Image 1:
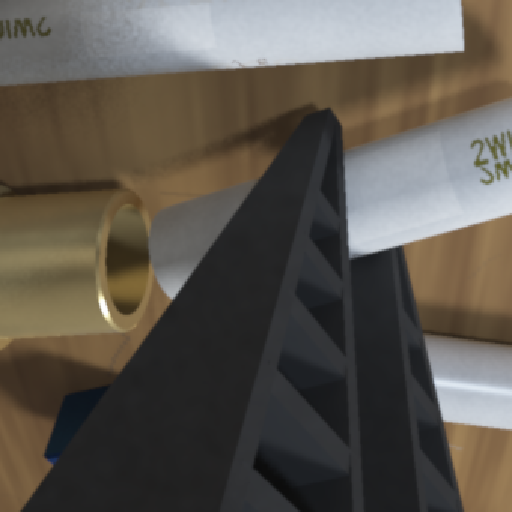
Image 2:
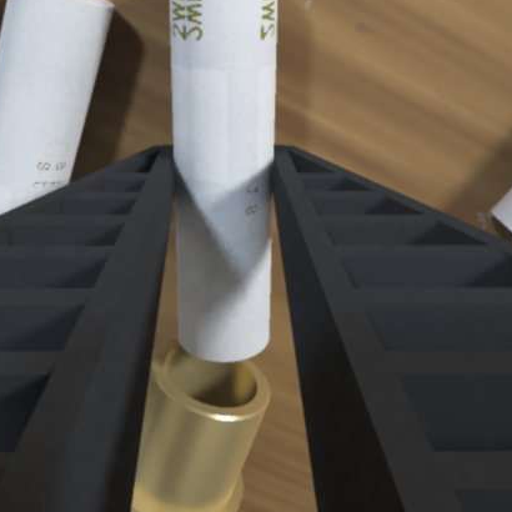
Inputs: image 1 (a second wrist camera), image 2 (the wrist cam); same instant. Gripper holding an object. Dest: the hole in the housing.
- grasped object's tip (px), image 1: (179, 254)
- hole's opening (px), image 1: (129, 258)
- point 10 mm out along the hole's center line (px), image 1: (192, 254)
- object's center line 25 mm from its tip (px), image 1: (325, 210)
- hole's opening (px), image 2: (211, 374)
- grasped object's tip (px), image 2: (223, 335)
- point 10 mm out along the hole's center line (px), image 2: (229, 325)
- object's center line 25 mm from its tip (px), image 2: (223, 195)
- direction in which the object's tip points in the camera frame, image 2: [0.00, 0.94, 0.34]
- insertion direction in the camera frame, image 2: [-0.30, 0.90, 0.33]
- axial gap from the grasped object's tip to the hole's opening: 7.9 mm
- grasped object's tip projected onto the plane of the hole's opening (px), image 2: (209, 373)
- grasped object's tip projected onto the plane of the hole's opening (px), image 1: (128, 257)
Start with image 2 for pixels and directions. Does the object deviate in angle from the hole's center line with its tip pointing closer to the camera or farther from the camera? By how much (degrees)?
4° farther
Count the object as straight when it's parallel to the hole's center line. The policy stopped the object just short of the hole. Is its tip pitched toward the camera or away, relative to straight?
Its tip is pitched away from the camera.
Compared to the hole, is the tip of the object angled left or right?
Right.
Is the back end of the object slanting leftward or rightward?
It slants leftward.
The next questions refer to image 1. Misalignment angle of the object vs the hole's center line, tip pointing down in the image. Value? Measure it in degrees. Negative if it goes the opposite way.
11
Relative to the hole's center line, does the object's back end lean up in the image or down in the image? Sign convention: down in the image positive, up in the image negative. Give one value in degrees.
-11
